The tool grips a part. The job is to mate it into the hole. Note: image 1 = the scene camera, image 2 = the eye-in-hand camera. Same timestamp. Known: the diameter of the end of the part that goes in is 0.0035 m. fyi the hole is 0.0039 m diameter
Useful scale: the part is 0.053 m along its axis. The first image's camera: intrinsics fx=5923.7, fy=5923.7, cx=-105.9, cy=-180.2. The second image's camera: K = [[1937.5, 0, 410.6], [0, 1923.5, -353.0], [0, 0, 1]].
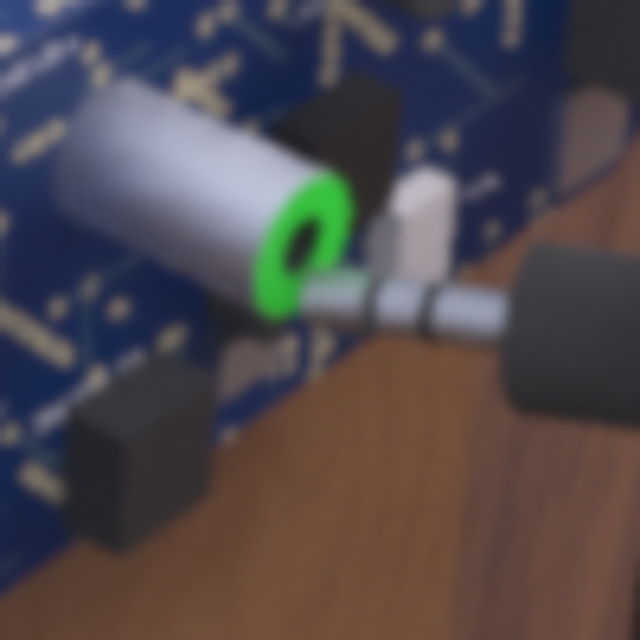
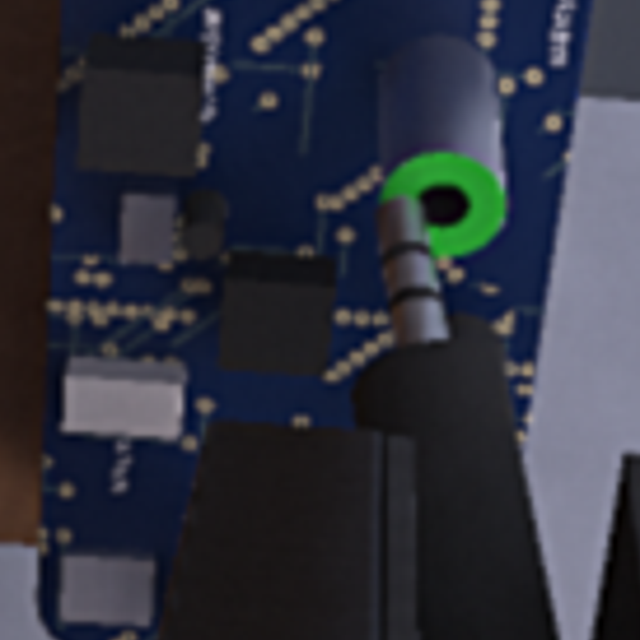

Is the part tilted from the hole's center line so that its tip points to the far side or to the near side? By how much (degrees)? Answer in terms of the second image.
near side, 16°

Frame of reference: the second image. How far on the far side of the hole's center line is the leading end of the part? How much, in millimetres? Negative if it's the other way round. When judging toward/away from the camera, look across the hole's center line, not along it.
-0.4

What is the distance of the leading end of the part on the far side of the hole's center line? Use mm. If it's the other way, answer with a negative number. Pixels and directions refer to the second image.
-0.4

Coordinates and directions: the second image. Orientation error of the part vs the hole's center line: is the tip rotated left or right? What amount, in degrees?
left, 7°

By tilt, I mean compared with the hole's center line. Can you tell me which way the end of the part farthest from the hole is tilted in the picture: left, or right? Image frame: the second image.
Right
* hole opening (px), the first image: (301, 245)
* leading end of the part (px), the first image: (305, 294)
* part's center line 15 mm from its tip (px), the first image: (547, 330)
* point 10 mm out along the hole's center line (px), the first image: (440, 313)
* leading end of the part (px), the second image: (398, 206)
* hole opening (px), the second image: (442, 205)
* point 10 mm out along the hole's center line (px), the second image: (447, 300)
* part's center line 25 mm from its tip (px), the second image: (456, 550)
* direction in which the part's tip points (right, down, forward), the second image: [-0.14, -0.59, 0.80]
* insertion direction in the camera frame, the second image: [-0.01, -0.35, 0.94]
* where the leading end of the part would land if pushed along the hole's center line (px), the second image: (398, 202)
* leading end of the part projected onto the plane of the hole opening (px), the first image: (298, 290)
